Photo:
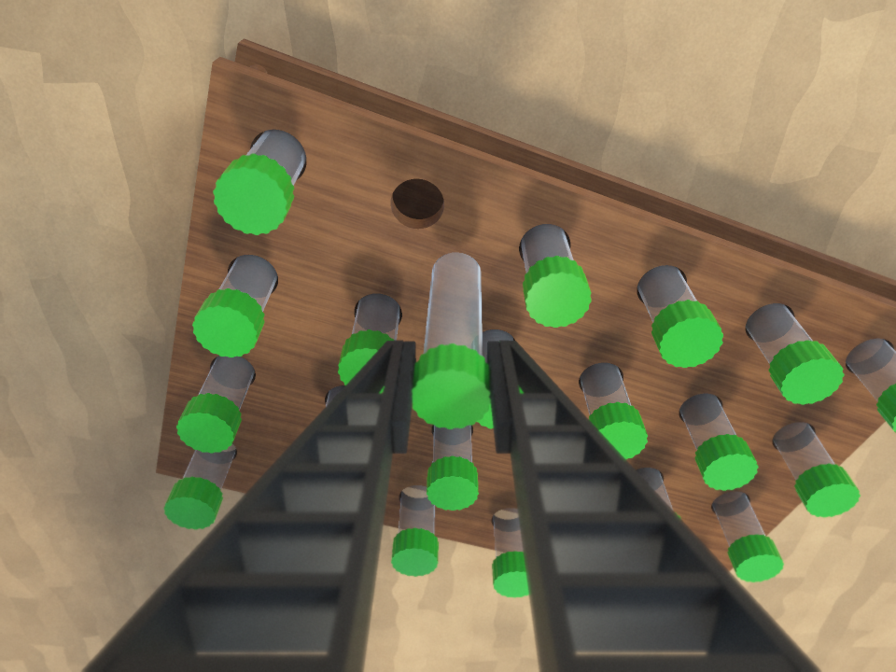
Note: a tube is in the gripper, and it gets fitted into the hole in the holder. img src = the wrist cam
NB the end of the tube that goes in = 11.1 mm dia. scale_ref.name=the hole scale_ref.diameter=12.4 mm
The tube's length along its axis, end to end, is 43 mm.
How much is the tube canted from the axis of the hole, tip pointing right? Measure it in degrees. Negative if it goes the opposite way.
1.7
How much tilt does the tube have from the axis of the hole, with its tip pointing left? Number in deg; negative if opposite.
-1.7
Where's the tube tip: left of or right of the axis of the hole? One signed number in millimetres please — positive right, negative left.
9.5
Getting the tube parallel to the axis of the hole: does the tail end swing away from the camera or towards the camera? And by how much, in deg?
1.2 degrees towards
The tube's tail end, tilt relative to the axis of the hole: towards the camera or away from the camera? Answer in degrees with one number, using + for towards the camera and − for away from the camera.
-1.2
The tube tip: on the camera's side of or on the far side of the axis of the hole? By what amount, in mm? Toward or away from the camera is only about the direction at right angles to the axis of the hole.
10.5 mm to the far side
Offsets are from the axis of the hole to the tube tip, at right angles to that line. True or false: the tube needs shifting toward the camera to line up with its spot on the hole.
True
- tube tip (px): (456, 271)
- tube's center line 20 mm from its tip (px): (454, 323)
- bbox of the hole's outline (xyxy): [390, 178, 444, 228]
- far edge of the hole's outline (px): (416, 228)
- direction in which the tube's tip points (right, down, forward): [0.03, -0.60, 0.80]
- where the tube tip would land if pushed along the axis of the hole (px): (456, 246)
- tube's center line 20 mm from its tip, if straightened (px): (457, 321)
